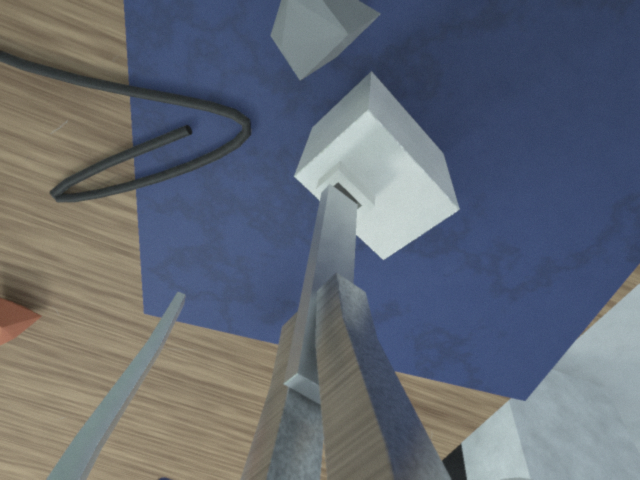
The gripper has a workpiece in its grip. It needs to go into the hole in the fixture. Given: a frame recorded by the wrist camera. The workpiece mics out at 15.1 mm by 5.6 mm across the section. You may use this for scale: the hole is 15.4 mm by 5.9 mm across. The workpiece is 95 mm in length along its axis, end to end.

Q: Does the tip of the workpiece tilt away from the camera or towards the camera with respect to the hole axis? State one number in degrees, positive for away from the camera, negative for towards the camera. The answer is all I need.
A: 0
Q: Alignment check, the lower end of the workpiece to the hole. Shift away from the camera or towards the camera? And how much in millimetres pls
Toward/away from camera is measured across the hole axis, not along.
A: 2.4 mm away
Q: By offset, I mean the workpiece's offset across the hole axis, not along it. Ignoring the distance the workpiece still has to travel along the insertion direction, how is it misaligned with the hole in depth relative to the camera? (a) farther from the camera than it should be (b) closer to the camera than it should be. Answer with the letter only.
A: b
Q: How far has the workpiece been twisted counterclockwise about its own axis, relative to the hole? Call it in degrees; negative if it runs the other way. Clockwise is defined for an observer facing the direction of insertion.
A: 7
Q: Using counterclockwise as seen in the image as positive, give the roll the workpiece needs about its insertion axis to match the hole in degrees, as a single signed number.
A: -7
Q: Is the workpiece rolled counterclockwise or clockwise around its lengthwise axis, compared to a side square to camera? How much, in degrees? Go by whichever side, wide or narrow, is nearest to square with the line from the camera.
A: 34 degrees clockwise
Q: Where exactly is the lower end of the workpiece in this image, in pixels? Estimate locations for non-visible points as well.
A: (339, 198)
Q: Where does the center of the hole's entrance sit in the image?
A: (345, 197)
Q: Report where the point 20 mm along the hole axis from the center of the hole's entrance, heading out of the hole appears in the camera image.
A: (342, 222)
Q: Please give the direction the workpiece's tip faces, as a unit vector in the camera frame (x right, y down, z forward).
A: [0.10, -0.57, 0.82]
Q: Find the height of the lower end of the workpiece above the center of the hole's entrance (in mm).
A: 5.6
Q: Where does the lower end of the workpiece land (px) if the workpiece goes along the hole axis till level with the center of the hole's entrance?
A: (340, 192)
